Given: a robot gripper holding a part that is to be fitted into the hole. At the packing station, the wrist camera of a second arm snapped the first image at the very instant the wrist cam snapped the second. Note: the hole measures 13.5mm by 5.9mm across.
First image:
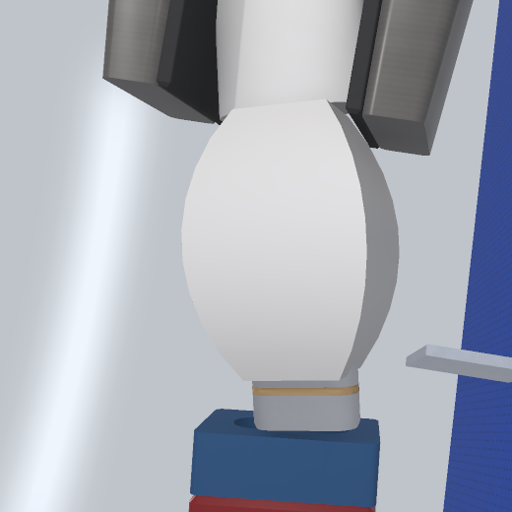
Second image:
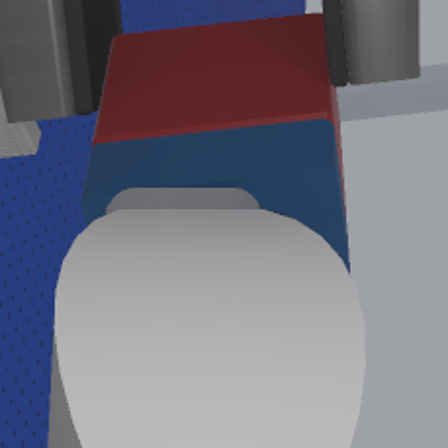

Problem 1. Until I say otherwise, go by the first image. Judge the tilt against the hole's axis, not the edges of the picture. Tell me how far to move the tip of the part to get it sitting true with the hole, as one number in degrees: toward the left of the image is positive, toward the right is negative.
6°
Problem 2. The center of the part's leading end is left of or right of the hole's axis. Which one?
Right
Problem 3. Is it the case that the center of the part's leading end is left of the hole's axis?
No
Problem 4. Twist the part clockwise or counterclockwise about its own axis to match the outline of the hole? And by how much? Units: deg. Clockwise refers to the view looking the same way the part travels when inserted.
13° counterclockwise
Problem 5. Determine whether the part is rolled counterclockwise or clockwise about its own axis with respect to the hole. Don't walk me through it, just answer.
Clockwise
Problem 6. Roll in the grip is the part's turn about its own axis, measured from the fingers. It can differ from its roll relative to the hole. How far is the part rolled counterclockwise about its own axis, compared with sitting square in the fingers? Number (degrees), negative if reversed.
-6
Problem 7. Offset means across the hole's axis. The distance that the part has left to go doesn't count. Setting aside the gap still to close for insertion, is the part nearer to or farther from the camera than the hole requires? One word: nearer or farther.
nearer
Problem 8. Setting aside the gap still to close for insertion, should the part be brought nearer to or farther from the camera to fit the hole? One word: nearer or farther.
farther
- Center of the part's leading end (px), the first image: (306, 426)
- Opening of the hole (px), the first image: (292, 425)
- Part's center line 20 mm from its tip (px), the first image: (298, 242)
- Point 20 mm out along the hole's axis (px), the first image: (303, 252)
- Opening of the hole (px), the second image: (218, 244)
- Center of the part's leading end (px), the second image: (183, 208)
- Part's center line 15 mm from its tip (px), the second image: (195, 350)
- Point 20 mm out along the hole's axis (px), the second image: (208, 446)
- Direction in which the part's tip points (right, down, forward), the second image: [-0.16, -0.46, 0.87]
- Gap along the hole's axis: 1.1 mm
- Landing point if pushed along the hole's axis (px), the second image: (184, 199)
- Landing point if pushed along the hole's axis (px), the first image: (306, 436)
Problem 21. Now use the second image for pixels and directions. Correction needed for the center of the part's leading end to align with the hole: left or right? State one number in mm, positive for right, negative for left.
3.0
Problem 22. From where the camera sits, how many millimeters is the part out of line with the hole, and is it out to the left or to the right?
3.0 mm, to the left
